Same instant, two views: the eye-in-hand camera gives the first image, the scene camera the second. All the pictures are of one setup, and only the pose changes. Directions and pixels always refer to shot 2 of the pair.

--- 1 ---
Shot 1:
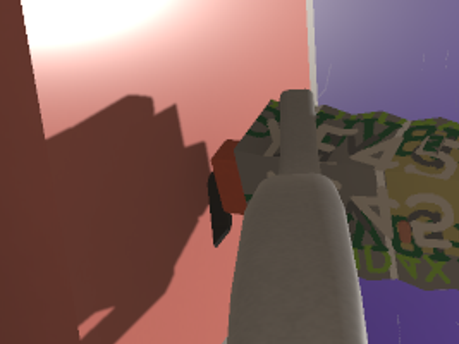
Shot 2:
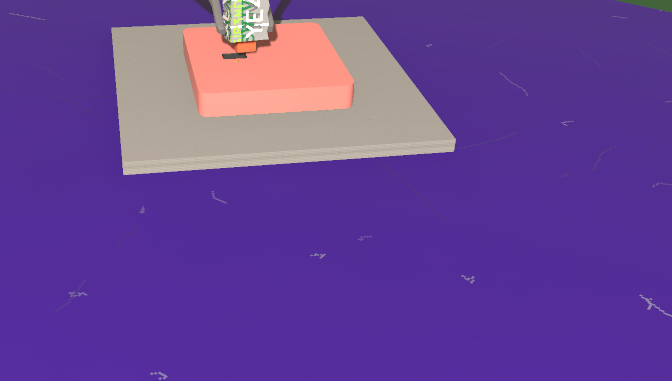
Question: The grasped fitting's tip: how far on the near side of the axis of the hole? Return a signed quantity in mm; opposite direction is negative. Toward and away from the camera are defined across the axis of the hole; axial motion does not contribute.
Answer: -2.1

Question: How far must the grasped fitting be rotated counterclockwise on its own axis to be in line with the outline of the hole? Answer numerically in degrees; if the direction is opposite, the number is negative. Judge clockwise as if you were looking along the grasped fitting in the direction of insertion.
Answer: -12

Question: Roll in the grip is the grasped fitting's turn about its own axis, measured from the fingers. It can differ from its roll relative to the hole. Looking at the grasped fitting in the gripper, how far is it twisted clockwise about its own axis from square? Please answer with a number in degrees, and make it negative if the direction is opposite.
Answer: -12

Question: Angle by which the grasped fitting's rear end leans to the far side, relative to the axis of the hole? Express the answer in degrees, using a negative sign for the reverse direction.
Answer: +5
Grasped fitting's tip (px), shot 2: (245,50)

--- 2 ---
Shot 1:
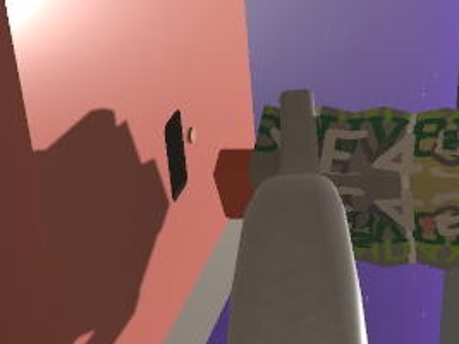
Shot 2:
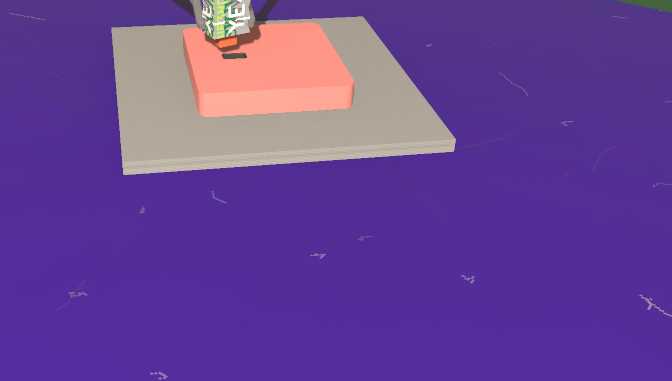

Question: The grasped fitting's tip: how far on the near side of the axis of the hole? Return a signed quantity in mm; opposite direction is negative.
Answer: +0.7

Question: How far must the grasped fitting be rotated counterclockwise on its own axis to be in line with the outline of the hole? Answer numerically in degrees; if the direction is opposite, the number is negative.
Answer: -22

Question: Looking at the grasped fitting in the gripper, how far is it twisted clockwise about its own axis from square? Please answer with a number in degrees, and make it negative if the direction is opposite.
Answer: -22

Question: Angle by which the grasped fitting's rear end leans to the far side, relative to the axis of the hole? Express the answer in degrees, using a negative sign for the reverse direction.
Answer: -1
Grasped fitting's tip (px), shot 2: (225,44)

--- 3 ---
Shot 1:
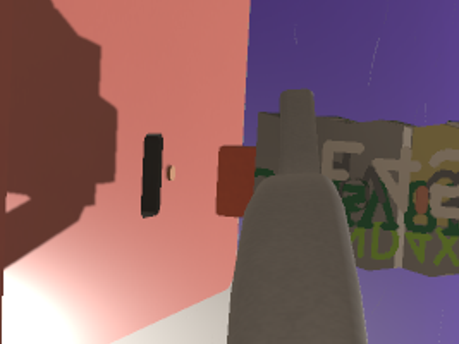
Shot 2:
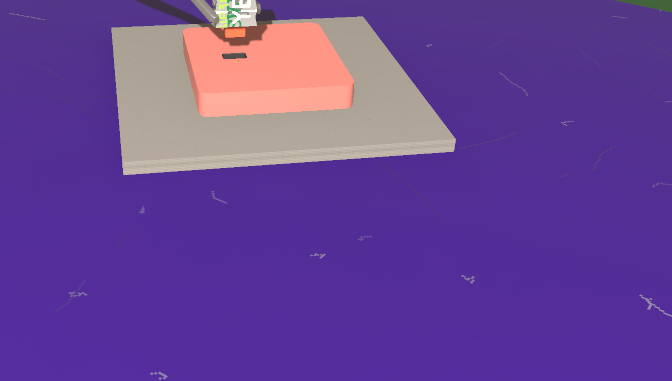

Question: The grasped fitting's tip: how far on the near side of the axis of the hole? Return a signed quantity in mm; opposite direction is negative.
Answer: +0.1

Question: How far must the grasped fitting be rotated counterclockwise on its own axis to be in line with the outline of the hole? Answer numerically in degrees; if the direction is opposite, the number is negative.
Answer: 0

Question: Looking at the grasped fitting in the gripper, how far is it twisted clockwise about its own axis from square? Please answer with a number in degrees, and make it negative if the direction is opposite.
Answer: +24

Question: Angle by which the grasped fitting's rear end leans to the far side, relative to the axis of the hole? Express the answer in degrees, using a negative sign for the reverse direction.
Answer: 0
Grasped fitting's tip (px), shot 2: (234,35)

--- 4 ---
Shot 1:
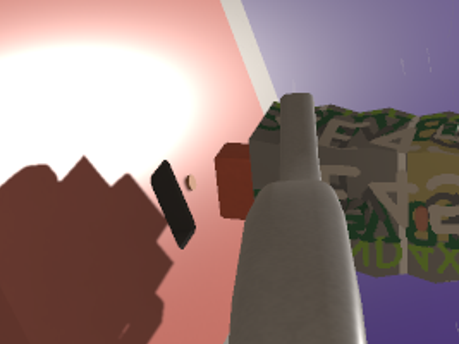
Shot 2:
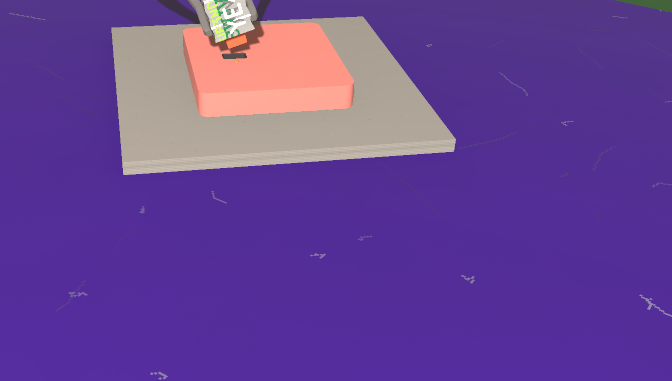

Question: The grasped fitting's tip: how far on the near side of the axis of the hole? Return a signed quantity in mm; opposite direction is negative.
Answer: +2.2

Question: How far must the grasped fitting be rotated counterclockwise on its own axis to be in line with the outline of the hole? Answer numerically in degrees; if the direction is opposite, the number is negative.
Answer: -2

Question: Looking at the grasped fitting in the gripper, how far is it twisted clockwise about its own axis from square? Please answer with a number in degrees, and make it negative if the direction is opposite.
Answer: -2

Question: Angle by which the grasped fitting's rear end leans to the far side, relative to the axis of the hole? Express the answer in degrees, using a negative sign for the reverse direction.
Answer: -2
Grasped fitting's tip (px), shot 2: (237,43)

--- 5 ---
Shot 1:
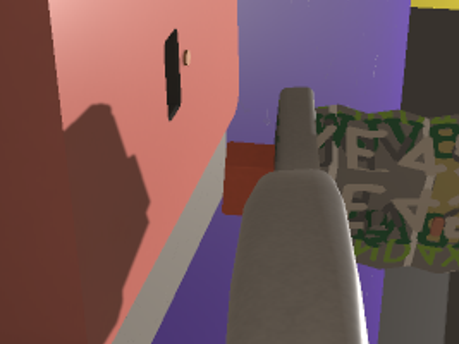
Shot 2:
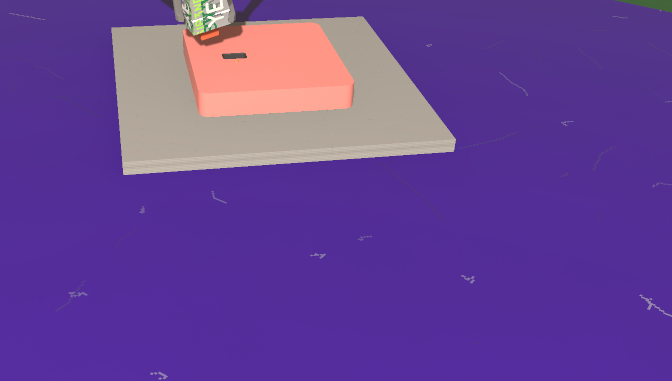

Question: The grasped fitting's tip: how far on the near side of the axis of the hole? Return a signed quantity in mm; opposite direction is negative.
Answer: -4.6

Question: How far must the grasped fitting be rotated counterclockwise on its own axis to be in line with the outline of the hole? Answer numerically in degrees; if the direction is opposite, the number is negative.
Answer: -18

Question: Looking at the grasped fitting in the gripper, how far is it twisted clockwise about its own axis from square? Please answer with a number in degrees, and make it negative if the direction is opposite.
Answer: -19

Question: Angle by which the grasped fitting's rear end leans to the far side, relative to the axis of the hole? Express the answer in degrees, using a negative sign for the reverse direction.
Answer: -11
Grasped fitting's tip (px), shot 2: (208,35)

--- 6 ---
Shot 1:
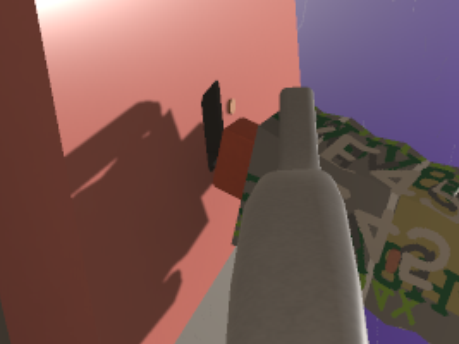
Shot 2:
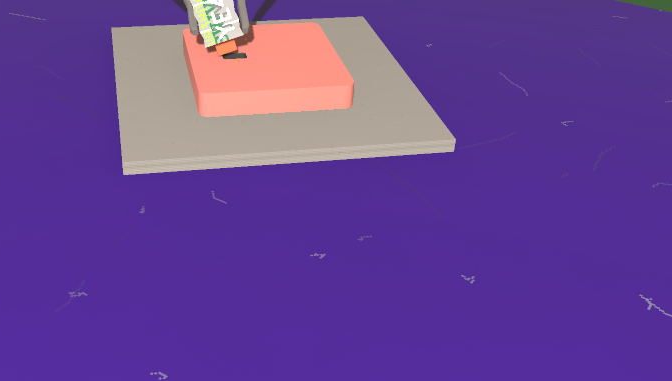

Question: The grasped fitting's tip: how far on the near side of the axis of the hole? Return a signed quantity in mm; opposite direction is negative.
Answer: -0.4

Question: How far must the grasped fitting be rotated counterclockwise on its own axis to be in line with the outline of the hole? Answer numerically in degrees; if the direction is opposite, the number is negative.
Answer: +2

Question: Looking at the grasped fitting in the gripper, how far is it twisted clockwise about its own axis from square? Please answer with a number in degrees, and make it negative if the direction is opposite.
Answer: +2

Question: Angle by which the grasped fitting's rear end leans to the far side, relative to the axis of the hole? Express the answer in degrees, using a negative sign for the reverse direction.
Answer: +10
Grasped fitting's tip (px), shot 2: (227,51)
